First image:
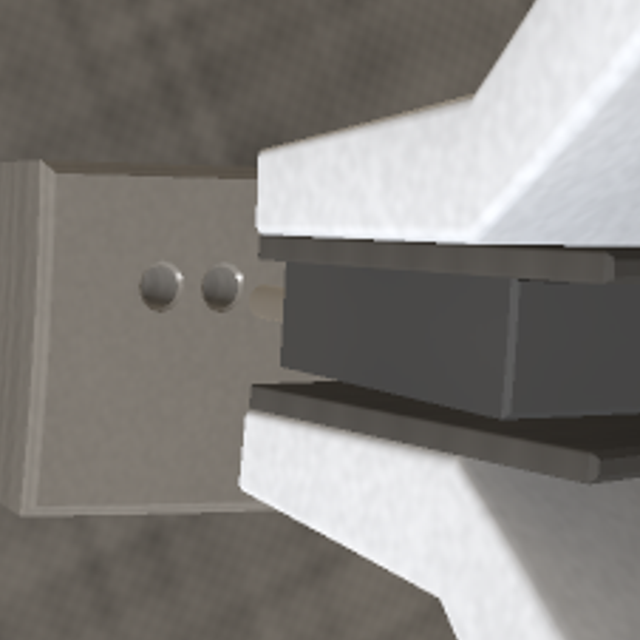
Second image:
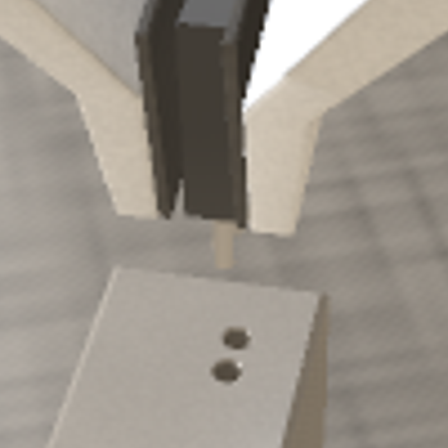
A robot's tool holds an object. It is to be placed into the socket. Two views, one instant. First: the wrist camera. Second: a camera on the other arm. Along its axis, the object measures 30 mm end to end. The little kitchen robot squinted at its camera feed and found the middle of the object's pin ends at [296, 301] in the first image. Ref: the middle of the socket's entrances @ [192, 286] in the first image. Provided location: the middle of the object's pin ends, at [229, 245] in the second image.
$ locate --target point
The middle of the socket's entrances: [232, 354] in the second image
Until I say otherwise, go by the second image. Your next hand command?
It's lined up and straight, so push it straight in.
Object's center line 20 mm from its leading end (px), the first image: [477, 328]
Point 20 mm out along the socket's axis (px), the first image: [329, 306]
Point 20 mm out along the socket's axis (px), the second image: [228, 213]
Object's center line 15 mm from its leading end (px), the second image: [226, 127]
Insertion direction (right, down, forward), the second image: [0.02, 0.66, 0.75]
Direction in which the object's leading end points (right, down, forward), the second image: [0.02, 0.66, 0.75]
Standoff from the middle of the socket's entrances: 15.7 mm
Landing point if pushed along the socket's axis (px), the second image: [232, 354]
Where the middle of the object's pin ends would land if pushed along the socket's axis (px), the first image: [193, 286]
